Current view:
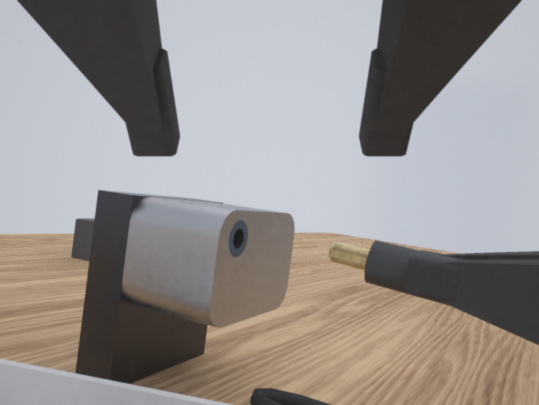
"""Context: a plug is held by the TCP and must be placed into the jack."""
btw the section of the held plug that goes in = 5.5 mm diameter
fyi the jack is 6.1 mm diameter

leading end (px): [331, 250]
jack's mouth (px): [238, 238]
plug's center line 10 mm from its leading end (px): [367, 260]
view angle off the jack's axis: 61°
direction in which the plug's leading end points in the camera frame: [-0.88, -0.20, 0.44]
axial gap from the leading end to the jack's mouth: 28.8 mm
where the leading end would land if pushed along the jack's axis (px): [237, 234]
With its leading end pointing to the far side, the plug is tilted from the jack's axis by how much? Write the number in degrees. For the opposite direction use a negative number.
-1
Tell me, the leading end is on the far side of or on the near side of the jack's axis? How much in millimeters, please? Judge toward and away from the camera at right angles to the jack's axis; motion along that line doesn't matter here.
near side, 1.0 mm
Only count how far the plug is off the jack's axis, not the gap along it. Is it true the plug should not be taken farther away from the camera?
No
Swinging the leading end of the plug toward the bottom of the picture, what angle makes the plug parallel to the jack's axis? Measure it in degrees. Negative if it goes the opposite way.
4
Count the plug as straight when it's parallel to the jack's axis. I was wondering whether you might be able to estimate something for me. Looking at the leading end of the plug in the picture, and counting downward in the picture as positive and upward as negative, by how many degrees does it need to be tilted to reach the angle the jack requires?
+4°
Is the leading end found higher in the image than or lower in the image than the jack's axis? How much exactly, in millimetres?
higher, 1.1 mm
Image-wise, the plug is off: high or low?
High
